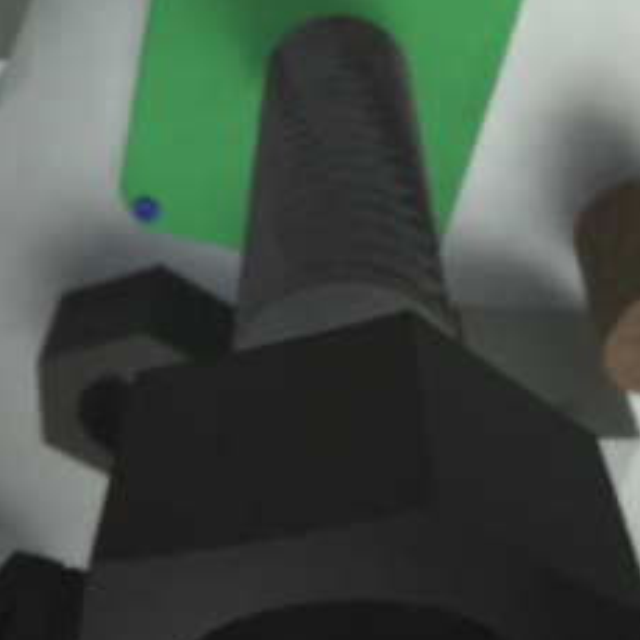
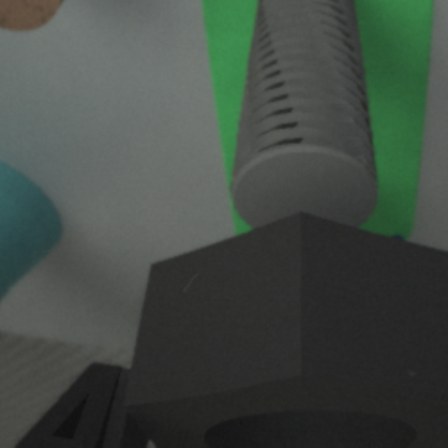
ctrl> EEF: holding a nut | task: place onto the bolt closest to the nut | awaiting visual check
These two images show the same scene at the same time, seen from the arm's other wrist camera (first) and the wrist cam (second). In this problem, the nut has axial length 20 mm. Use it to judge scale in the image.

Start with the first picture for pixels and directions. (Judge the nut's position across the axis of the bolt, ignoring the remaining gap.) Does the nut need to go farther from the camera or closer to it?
Farther from the camera, by 1.3 mm.
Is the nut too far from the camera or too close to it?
Too close to the camera, by 1.3 mm.
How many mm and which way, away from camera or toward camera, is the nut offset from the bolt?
1.3 mm toward the camera.
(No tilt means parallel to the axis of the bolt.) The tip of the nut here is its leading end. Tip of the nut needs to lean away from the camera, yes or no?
No
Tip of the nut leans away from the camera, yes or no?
Yes
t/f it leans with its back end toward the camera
true
